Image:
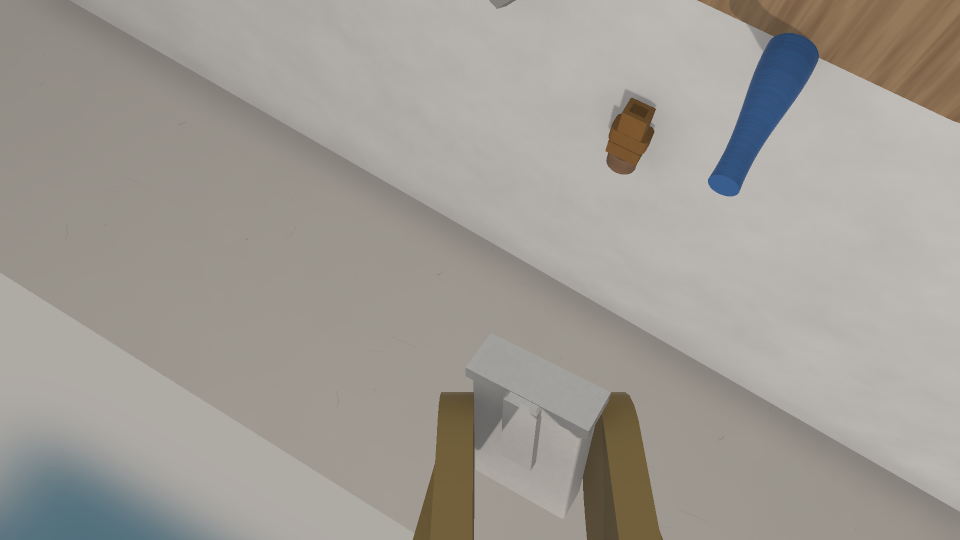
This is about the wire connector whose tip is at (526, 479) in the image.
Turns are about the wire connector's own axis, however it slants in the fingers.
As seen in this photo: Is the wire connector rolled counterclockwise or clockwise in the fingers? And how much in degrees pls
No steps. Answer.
Clockwise, 31°
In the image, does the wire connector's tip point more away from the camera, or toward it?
Away
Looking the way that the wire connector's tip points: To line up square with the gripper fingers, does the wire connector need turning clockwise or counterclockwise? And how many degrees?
Counterclockwise, 31°
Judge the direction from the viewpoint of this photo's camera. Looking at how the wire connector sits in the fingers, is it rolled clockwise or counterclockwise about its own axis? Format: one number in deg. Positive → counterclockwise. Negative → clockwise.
-31
